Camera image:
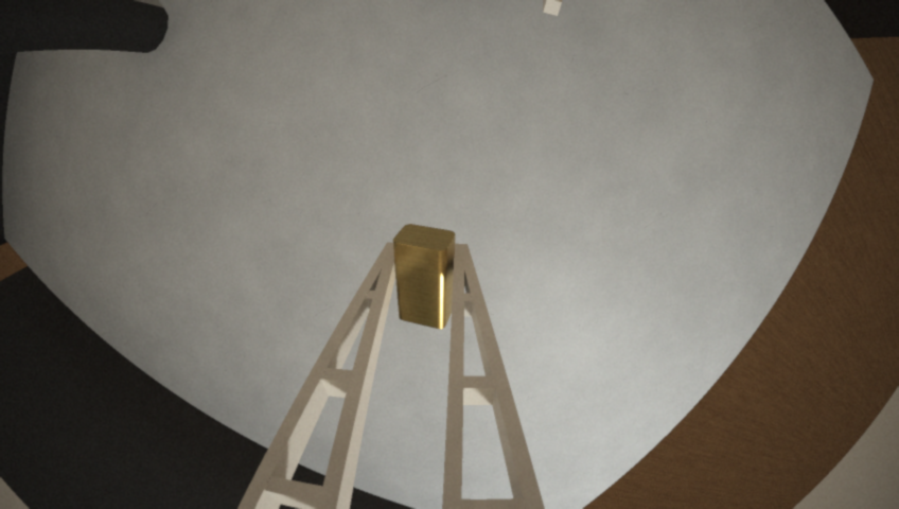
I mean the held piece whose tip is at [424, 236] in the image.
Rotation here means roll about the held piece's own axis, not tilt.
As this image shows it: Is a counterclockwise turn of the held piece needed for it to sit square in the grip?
yes

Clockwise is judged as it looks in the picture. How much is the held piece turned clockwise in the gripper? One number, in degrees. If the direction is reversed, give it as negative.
+15

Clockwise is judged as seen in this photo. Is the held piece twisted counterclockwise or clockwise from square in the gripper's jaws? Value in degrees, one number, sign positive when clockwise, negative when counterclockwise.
+15
